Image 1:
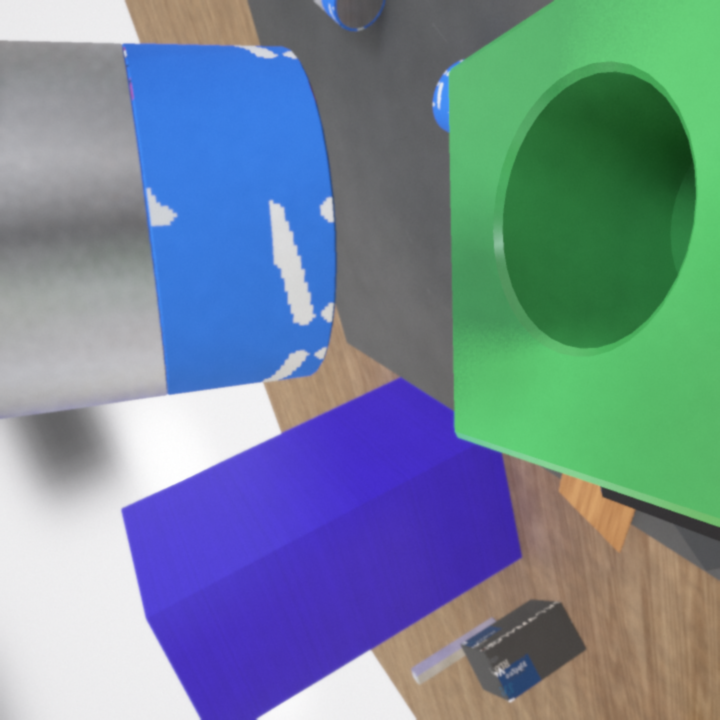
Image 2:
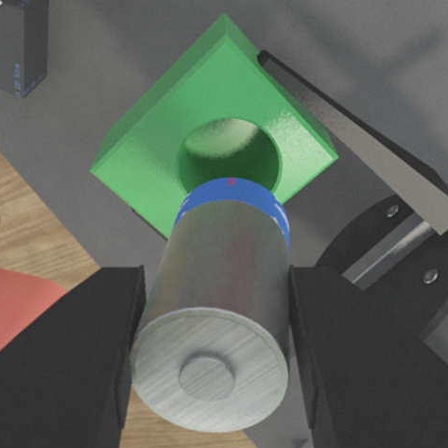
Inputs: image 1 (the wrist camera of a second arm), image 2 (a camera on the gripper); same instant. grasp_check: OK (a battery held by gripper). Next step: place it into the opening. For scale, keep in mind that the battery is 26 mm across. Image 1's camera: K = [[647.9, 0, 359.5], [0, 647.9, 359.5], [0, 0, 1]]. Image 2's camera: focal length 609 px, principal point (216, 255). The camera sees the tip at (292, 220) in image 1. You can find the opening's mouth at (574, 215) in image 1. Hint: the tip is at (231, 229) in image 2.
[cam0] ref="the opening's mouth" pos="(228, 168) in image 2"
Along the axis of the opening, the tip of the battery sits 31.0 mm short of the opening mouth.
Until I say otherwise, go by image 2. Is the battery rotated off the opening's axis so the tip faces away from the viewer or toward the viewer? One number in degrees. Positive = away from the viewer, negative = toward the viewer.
0.5
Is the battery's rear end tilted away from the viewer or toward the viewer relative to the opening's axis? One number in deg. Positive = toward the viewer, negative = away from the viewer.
0.5
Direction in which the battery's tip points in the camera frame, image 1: [0.94, -0.13, 0.31]
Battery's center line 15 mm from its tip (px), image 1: (99, 232)
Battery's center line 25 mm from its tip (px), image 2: (221, 289)
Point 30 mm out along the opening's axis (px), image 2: (231, 219)
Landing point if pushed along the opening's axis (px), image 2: (229, 175)
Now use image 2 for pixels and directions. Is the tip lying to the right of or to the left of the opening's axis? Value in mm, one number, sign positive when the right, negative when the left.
0.1
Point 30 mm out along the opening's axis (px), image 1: (297, 208)
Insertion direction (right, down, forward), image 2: [0.00, -0.51, 0.86]
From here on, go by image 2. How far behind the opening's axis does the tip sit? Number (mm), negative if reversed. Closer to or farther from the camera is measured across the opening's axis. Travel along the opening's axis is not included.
2.0
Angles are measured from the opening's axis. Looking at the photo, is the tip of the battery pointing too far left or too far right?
It's pointing too far right.
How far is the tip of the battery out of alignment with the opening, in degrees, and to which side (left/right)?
5.7 degrees, right
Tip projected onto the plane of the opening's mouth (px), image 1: (585, 226)
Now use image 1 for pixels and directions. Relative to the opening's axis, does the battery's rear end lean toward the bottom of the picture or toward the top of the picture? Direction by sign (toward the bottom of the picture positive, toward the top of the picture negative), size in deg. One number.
4.5
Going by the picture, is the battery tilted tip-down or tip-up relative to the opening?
tip-up
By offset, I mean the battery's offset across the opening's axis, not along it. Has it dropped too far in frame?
Yes
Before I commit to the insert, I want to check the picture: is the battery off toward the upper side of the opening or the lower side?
It's off toward the lower side in the picture.
